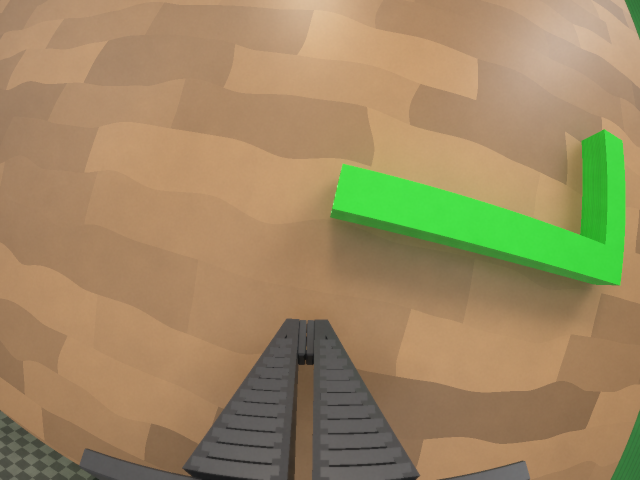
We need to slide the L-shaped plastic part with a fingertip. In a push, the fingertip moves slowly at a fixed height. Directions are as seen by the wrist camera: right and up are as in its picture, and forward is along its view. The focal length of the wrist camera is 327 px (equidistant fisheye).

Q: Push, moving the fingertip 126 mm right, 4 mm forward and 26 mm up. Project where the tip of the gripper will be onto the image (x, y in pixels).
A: (594, 243)

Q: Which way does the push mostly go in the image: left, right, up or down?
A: right

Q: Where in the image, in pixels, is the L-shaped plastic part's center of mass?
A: (540, 220)

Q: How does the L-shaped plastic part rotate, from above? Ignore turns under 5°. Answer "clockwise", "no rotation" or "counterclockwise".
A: counterclockwise

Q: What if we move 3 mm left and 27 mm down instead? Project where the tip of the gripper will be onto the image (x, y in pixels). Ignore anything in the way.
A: (299, 396)
